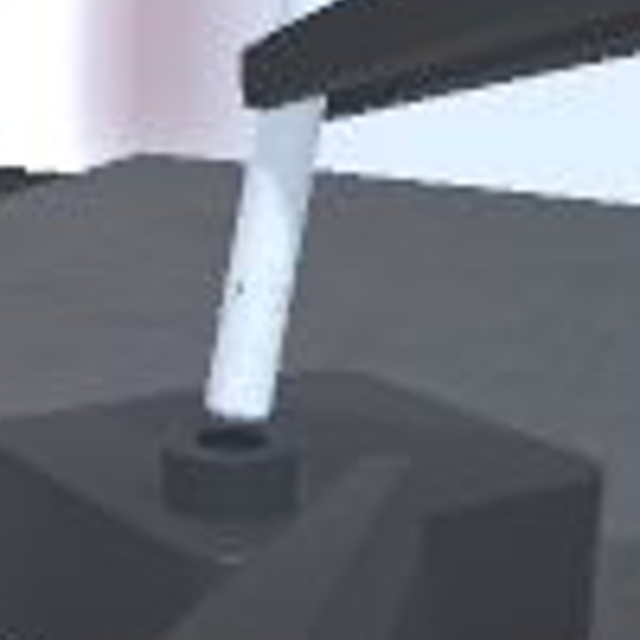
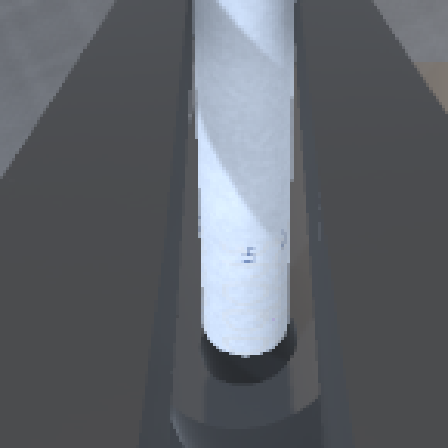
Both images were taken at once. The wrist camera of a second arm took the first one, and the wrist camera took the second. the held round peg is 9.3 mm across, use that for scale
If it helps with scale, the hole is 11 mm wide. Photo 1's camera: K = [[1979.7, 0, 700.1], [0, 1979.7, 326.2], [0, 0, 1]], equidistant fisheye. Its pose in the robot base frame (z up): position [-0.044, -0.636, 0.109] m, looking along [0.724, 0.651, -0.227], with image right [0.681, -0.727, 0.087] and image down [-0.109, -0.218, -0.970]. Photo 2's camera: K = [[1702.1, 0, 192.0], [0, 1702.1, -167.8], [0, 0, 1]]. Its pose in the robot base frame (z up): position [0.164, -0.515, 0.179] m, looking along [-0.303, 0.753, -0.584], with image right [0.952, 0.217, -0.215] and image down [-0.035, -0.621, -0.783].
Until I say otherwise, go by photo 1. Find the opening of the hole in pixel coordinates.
(231, 439)

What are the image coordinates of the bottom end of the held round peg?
(236, 416)

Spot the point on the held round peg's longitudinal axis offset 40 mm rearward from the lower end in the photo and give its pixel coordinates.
(285, 142)

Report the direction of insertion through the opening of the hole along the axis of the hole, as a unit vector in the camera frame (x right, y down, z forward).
[-0.09, 0.97, 0.23]

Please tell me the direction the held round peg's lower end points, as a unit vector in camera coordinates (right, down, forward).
[-0.19, 0.98, 0.07]

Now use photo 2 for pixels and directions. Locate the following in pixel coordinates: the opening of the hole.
(248, 342)

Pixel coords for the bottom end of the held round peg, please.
(245, 325)

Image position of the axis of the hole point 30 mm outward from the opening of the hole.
(189, 160)

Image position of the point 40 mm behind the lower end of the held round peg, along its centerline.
(243, 65)

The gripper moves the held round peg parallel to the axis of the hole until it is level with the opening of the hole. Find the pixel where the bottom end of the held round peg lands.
(251, 345)

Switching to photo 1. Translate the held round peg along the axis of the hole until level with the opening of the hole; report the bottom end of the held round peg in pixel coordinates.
(235, 439)

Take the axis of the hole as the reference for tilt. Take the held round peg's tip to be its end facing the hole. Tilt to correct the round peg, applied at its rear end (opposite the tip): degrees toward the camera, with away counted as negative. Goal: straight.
8°

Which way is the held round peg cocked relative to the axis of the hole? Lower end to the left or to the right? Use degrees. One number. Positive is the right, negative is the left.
-8

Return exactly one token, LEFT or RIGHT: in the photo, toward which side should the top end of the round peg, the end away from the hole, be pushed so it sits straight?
LEFT

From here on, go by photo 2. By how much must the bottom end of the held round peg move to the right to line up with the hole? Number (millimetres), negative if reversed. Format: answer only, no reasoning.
0
